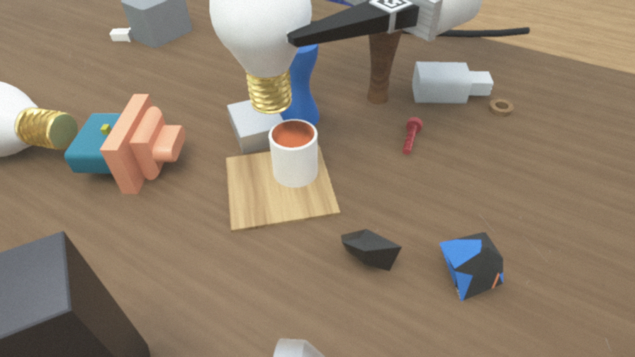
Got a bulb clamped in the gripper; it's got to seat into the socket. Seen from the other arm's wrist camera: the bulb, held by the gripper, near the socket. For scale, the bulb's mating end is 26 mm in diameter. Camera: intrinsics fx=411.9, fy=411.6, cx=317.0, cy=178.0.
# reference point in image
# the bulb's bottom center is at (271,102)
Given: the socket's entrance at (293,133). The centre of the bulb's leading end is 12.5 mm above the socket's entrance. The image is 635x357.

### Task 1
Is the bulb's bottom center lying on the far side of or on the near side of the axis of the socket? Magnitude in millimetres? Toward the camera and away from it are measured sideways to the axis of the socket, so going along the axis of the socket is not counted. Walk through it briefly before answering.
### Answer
Bottom at (271,102), socket at (293,133)
Gap along the axis ≈ 12.5 mm
Pushed straight in, it lands at (273,119)
Its miss has a component of 16.2 px to the far side
Scale that way ≈ 0.98 px/mm
Offset = 16.2 / 0.98 = 16.5 mm
=> 16.5 mm to the far side
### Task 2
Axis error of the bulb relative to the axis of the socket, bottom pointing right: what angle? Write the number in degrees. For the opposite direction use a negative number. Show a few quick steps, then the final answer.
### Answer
Bottom at (271,102)
50 mm back along its center line: (262,25)
If it were straight, that would be at (262,25)
The difference has a component of 0.0 px right
At about 1.87 px/mm, that's 0.0 / 1.87 = 0.0 mm
Its upper end leans asin(0.0 / 50) = 0° that way
=> 0
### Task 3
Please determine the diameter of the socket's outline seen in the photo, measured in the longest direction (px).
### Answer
43
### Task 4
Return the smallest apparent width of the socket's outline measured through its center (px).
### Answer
27
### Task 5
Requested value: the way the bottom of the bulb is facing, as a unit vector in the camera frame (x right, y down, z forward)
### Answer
[0.01, 0.70, 0.71]
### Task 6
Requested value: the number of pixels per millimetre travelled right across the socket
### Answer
1.6
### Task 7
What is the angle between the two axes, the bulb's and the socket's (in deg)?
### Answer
0
